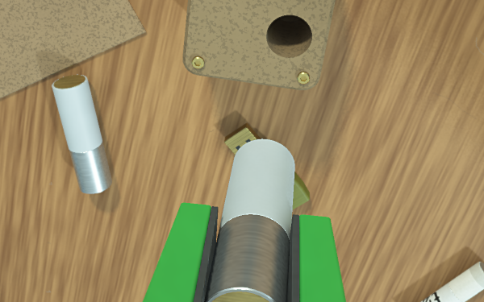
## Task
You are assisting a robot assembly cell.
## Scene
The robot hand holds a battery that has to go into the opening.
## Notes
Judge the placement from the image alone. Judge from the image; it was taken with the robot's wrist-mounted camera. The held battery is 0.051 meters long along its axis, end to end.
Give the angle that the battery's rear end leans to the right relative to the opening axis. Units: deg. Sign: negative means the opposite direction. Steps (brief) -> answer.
Tip at [264, 164]
30 mm back along its center line: [253, 246]
If it were straight, that would be at [257, 246]
The difference has a component of 4.2 px to the left
At about 5.18 px/mm, that's 4.2 / 5.18 = 0.8 mm
Its rear end leans asin(0.8 / 30) = 2° that way, so its tip points to the right
So: -2
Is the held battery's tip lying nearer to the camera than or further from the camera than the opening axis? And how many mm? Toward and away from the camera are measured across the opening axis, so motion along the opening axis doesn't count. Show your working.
Tip at [264, 164], opening at [289, 36]
Gap along the axis ≈ 73.3 mm
Pushed straight in, it lands at [274, 46]
Its miss has a component of 10.7 px further from the camera
Scale that way ≈ 2.87 px/mm
Offset = 10.7 / 2.87 = 3.7 mm
So: 3.7 mm further
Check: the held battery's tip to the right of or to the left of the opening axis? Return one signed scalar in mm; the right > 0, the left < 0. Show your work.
Tip at [264, 164], opening at [289, 36]
Gap along the axis ≈ 73.3 mm
Pushed straight in, it lands at [274, 46]
Its miss has a component of 14.6 px to the left
Scale that way ≈ 3.08 px/mm
Offset = 14.6 / 3.08 = 4.7 mm
So: -4.7
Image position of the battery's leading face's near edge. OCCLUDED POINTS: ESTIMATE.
[265, 138]
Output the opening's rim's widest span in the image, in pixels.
46
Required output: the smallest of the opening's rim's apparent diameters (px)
43
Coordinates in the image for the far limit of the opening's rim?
[287, 57]
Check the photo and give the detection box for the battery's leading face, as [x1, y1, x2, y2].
[233, 138, 294, 190]
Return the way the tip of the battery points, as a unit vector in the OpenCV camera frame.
[0.11, -0.46, 0.88]
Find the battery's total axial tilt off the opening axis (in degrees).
2
